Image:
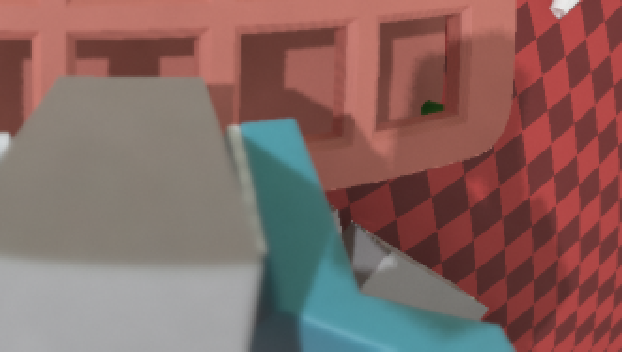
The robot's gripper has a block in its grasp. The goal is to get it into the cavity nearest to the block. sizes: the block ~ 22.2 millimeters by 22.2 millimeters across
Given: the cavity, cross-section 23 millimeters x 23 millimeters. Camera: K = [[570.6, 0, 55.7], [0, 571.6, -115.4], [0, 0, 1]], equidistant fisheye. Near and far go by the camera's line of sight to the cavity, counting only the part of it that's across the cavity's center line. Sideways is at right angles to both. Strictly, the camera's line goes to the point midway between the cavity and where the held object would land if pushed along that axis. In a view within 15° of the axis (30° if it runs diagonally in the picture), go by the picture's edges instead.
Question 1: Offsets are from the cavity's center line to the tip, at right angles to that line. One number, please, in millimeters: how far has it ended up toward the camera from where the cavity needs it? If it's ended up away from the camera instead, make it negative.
-1.6 mm
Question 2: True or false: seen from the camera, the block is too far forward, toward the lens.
False
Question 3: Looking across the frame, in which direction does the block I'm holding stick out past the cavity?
To the left.
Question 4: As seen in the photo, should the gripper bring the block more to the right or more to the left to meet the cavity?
It should bring it more to the right.
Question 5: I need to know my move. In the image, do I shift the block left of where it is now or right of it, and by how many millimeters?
Right of it, 4.8 mm
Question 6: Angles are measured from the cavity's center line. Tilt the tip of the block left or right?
Left
